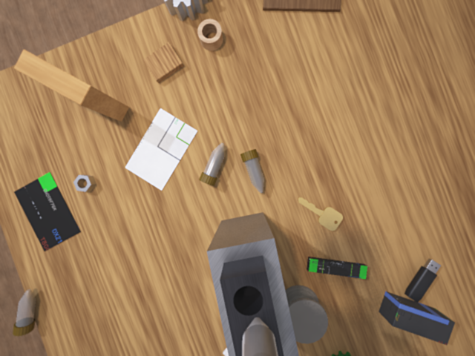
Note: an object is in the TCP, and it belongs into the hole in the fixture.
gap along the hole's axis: 19.3 mm
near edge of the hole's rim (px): (247, 285)
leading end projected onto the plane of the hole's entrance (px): (255, 300)

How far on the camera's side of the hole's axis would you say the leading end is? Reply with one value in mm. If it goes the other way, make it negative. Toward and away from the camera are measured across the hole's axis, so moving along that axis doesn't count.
0.3

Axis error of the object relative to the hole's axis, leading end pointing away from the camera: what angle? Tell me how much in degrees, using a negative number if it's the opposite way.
0.0
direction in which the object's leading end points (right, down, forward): [0.04, 0.00, 1.00]
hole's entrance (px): (248, 300)

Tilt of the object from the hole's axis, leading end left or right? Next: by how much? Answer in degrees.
0.0 degrees
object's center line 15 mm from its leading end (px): (258, 342)
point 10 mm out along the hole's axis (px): (248, 310)
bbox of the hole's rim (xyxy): [233, 285, 263, 315]
